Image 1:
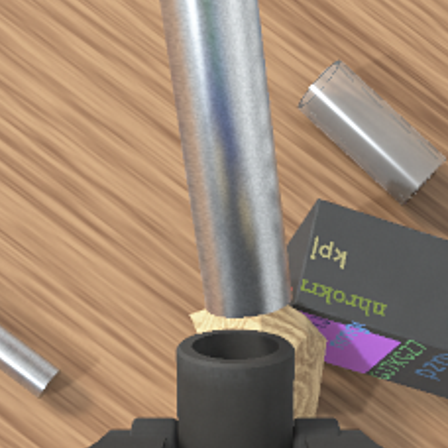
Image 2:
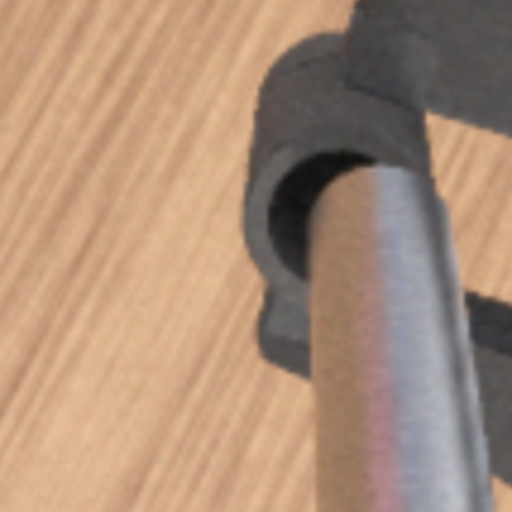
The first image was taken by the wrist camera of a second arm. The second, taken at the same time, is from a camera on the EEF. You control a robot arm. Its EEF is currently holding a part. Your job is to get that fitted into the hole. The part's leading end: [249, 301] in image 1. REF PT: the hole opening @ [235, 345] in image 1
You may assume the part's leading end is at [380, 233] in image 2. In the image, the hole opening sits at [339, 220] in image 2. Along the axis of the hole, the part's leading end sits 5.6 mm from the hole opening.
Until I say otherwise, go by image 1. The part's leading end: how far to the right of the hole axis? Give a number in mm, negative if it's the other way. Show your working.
Tip at [249, 301], hole at [235, 345]
Gap along the axis ≈ 5.6 mm
Pushed straight in, it lands at [248, 352]
Its miss has a component of 13.2 px right
Scale that way ≈ 9.16 px/mm
Offset = 13.2 / 9.16 = 1.4 mm
Answer: 1.4
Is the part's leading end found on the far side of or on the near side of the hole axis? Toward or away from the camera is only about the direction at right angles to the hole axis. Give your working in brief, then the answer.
Image 1: tip at [249, 301], hole at [235, 345]
Image 2: tip at [380, 233], hole at [339, 220]
Let g be the gap along the axis, d the offset away from image 1's camera, and s the offset to the right in image 1
s ≈ 1.4 mm
In image 1 it looks 4.6 mm out along the axis: 0.95 g + 0.31 d = 4.6
In image 2 it looks 2.6 mm across the axis (right is positive): -0.95 d + 0.3 s = 2.6
Solving: g = 5.6 mm, d = -2.3 mm
Answer: near side
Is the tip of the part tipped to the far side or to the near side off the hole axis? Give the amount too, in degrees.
4 deg to the far side
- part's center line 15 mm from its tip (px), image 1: [230, 162]
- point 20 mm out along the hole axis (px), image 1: [235, 162]
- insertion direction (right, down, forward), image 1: [0.00, 0.94, 0.34]
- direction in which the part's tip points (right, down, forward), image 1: [0.13, 0.91, 0.40]
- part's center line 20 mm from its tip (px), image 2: [393, 376]
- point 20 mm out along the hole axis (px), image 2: [339, 311]
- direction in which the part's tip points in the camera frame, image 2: [-0.04, -0.48, 0.87]
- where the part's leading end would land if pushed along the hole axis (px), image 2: [379, 210]
